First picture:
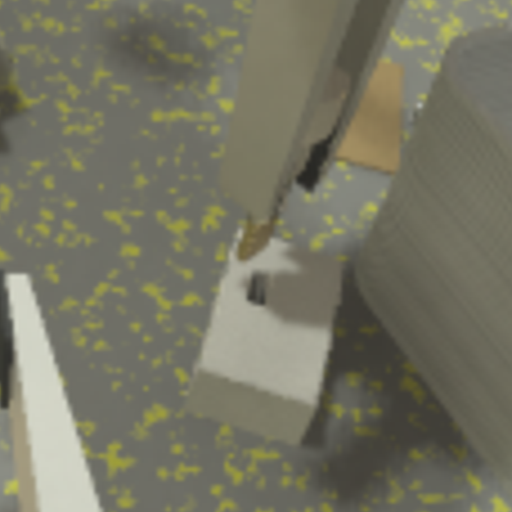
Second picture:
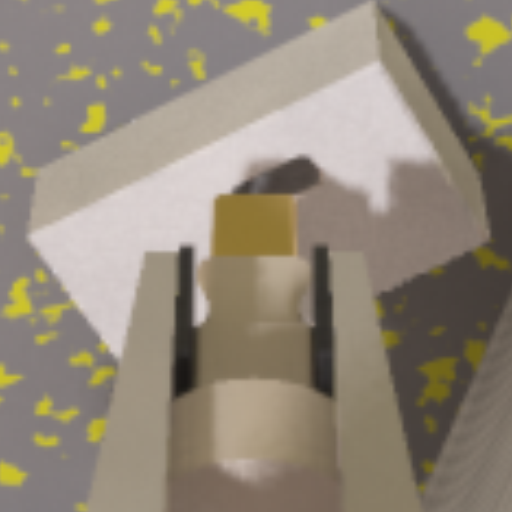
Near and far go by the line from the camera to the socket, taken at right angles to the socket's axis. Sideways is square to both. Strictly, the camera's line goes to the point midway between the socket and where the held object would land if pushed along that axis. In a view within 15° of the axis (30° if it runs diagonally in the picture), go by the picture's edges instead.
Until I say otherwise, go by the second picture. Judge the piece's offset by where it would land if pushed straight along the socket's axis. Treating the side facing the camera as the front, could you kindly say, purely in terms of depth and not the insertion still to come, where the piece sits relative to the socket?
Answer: In front of it

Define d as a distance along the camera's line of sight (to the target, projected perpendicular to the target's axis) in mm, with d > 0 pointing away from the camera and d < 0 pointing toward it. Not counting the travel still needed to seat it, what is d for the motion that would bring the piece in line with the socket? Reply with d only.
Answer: 3.7

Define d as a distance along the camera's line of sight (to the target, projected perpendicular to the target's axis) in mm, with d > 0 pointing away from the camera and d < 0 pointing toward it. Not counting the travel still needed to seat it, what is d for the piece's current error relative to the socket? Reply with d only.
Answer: -3.7

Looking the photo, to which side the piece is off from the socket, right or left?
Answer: Left

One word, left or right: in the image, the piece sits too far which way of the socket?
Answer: left

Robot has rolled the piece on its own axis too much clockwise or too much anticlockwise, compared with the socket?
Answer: clockwise

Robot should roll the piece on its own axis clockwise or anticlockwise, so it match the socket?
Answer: anticlockwise
